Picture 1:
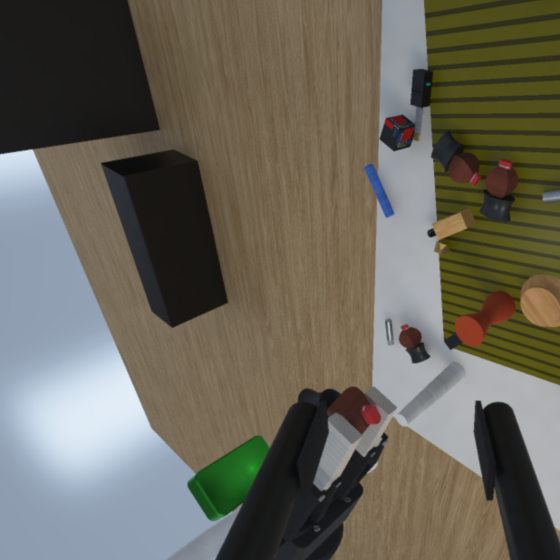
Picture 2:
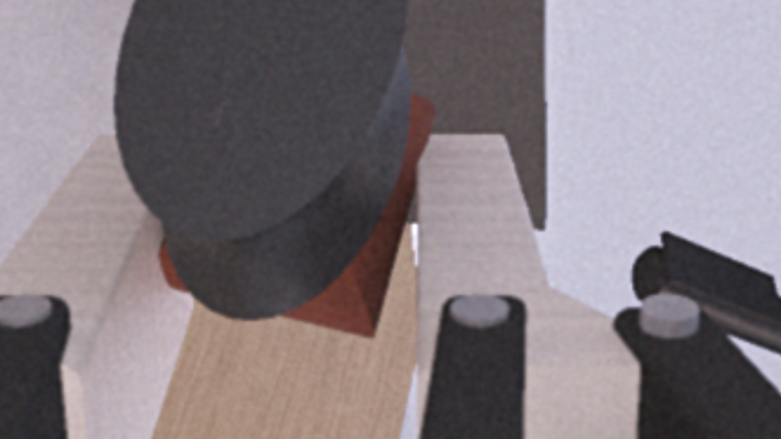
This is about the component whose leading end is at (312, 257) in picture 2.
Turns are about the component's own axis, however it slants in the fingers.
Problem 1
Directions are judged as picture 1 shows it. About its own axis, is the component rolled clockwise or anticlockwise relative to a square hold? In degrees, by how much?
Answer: 14.4° anticlockwise
